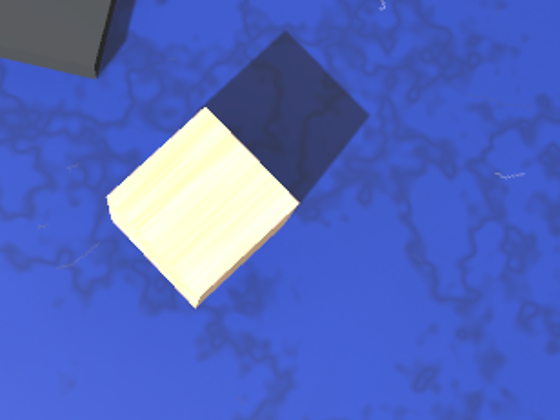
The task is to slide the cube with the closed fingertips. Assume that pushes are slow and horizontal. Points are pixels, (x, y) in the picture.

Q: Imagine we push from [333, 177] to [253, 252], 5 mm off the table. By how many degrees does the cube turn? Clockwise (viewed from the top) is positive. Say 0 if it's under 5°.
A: 27
